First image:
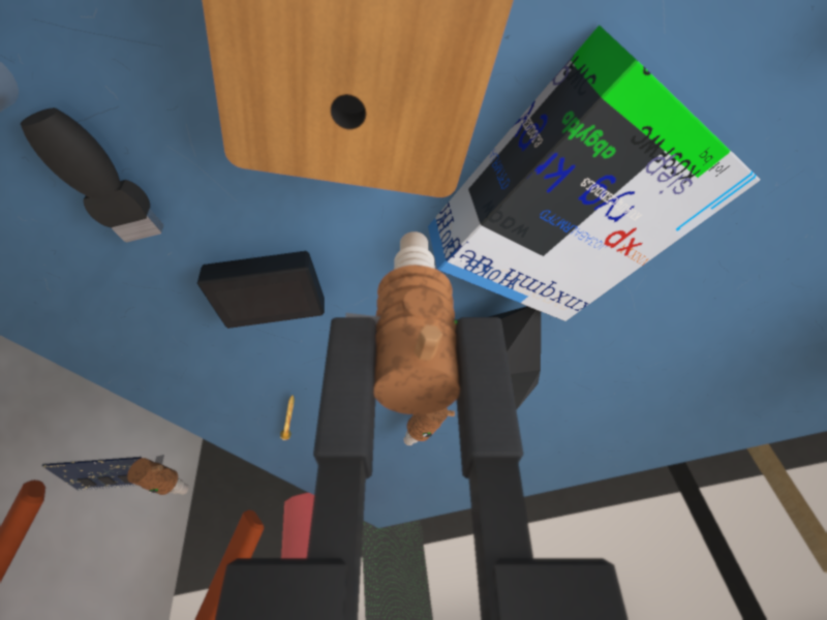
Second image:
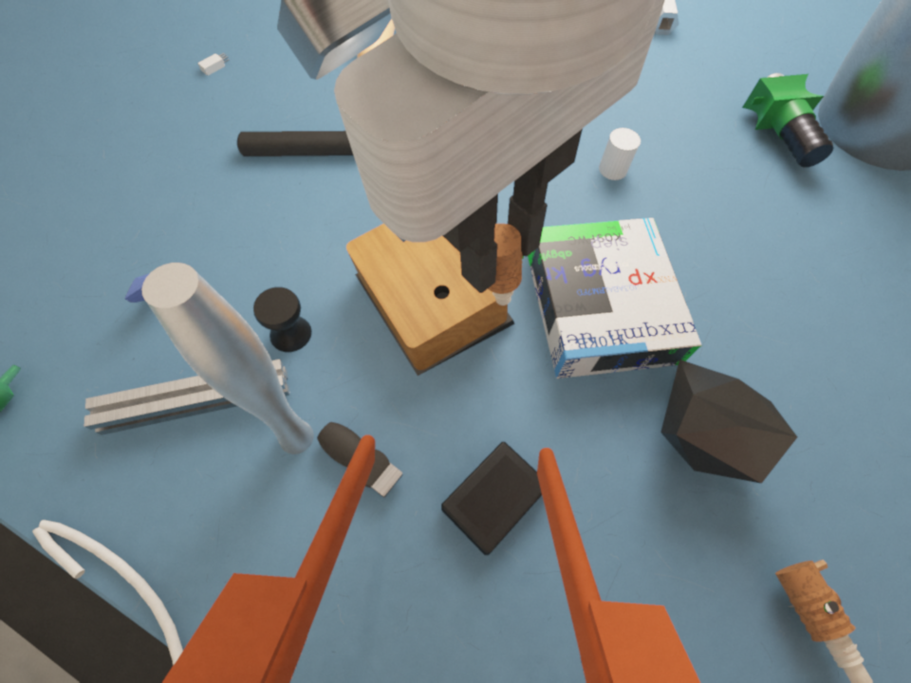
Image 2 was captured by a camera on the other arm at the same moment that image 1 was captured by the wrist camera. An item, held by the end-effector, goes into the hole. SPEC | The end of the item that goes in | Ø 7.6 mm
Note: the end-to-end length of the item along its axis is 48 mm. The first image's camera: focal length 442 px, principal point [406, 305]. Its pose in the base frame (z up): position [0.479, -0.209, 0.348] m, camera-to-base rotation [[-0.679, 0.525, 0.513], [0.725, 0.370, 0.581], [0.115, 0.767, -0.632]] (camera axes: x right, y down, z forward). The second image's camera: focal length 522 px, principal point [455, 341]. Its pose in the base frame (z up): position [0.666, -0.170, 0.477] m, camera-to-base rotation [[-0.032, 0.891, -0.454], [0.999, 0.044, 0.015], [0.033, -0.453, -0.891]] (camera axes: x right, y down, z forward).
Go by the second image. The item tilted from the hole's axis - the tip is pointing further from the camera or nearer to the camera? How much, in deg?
3 deg nearer
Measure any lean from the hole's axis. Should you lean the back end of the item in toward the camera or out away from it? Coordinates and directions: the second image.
toward
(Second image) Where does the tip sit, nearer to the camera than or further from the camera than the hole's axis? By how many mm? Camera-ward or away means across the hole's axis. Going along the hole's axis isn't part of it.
14 mm nearer
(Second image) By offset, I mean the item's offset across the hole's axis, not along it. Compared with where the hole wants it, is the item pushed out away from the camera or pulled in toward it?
Pulled in
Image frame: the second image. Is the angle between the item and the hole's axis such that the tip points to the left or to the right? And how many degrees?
2 deg right
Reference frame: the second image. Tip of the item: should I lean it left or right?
Left.
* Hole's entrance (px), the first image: [348, 112]
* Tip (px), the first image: [413, 242]
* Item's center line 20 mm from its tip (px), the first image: [414, 293]
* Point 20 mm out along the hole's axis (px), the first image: [340, 157]
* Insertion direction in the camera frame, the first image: [0.00, -0.76, 0.65]
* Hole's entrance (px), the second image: [441, 292]
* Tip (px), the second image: [503, 299]
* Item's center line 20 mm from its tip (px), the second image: [502, 276]
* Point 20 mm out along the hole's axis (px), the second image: [437, 272]
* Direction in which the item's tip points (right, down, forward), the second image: [0.11, 0.44, 0.89]
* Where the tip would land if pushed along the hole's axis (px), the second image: [502, 310]
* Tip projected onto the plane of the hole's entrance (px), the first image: [413, 213]
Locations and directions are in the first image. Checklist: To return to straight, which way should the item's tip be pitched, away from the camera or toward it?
The tip should be pitched 3° toward the camera.
